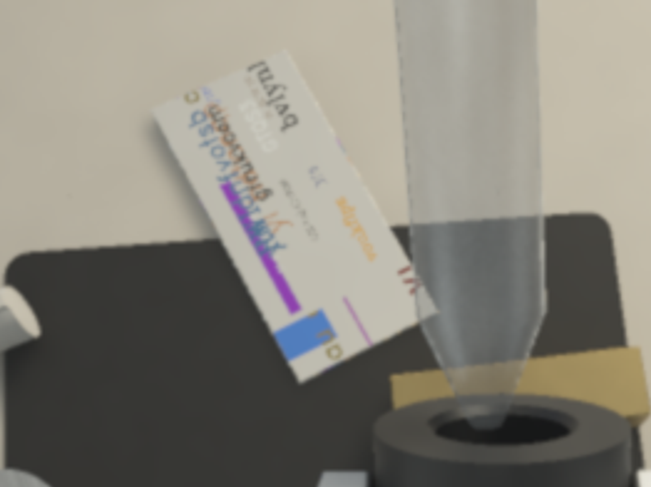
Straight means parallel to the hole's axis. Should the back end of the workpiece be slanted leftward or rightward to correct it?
It should be slanted rightward.
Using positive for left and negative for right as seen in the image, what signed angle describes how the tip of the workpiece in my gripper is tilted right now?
-2°
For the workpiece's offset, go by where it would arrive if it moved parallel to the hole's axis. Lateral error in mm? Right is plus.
-2.2 mm
